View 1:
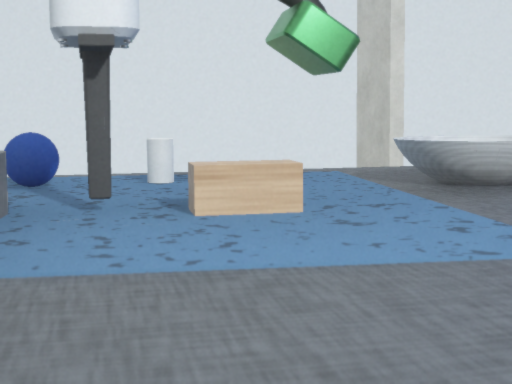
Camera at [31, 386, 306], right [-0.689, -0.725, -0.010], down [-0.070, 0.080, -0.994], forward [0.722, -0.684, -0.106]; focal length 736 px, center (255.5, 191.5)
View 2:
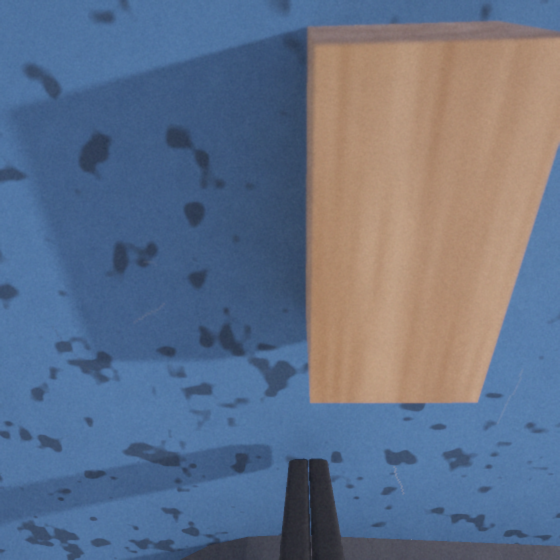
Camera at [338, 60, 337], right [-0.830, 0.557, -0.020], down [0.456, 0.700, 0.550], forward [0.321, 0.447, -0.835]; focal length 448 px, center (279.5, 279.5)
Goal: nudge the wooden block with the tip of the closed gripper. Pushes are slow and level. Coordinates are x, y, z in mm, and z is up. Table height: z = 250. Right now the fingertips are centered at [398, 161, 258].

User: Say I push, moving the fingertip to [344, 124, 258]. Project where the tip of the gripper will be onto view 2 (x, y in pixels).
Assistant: [429, 302]

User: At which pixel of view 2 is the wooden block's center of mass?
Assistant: [397, 225]

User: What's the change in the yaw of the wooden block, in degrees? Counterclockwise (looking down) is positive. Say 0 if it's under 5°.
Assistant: 11

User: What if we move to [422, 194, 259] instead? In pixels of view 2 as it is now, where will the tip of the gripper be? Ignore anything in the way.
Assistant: [299, 544]

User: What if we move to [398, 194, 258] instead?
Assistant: [361, 520]

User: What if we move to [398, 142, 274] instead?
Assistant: [267, 487]
